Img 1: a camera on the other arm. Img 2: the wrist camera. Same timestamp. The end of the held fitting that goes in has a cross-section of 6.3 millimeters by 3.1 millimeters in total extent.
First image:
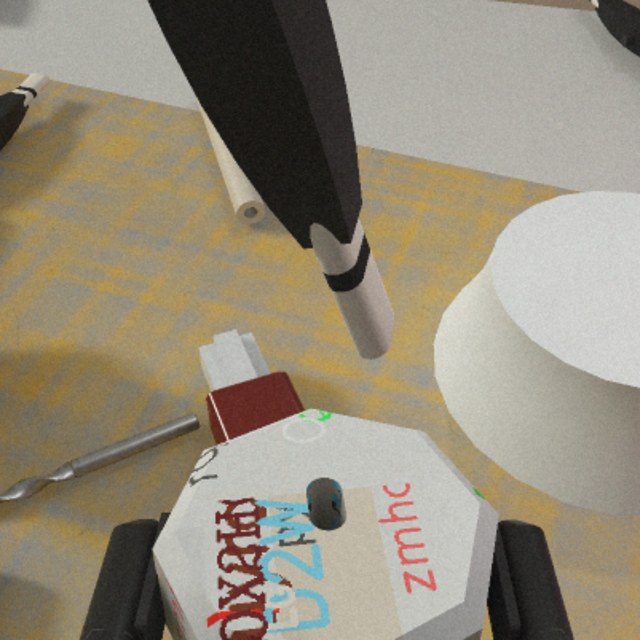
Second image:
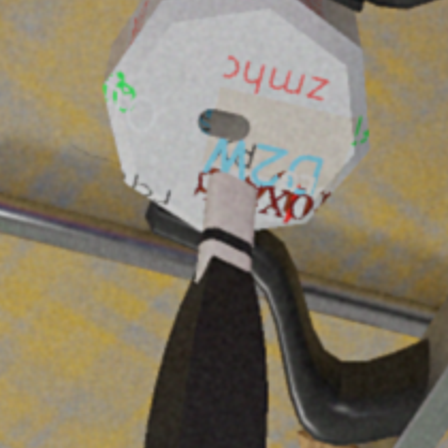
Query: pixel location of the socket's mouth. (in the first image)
(326, 503)
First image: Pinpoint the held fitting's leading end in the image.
(376, 335)
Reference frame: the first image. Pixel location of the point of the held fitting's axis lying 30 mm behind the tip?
(256, 31)
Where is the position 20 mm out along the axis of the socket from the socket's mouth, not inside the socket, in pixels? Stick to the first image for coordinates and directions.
(330, 364)
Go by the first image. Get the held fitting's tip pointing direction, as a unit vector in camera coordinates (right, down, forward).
[0.29, 0.71, 0.64]
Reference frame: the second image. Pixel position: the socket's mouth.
(224, 125)
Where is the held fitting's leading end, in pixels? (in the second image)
(232, 186)
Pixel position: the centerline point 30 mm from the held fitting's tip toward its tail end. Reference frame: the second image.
(209, 404)
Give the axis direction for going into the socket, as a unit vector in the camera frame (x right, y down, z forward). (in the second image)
[0.00, -0.67, 0.74]
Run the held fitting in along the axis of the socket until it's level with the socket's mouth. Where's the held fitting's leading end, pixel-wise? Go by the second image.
(234, 97)
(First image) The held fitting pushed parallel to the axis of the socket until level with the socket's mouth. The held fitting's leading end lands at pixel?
(364, 502)
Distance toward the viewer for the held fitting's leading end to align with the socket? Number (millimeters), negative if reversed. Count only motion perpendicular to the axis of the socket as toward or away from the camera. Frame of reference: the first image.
0.4
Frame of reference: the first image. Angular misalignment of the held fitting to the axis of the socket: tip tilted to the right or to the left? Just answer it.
Right
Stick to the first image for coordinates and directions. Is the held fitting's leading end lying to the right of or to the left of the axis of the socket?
Right
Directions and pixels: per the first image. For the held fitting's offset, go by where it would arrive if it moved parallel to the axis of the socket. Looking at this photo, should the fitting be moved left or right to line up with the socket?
It should be moved left.
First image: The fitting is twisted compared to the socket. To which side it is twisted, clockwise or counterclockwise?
Clockwise
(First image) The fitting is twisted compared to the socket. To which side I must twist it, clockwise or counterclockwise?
Counterclockwise
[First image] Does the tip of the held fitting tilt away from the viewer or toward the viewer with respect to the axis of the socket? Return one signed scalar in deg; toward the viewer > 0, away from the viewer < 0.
-4
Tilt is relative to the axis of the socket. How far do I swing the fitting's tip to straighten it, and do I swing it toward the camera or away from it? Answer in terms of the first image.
4°, toward the camera
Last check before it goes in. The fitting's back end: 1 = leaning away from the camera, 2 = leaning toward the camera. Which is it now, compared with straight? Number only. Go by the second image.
1
